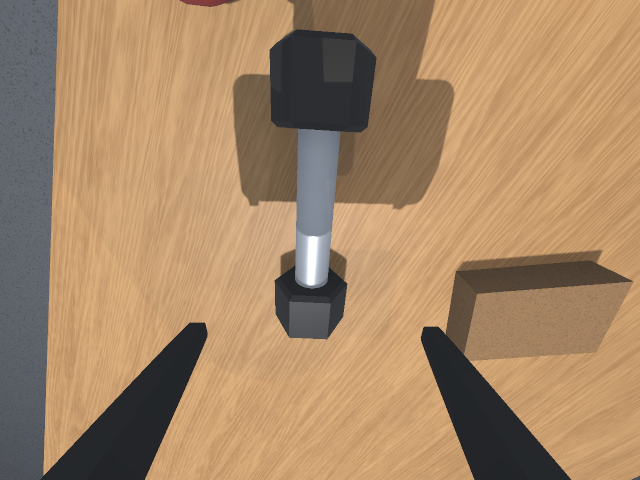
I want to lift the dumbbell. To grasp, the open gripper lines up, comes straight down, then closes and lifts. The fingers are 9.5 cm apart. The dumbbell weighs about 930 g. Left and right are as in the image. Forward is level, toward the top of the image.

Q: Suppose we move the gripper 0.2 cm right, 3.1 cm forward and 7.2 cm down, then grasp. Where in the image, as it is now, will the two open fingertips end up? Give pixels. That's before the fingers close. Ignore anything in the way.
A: (247, 209) and (391, 213)

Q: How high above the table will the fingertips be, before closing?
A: 2.1 cm

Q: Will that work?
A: Yes
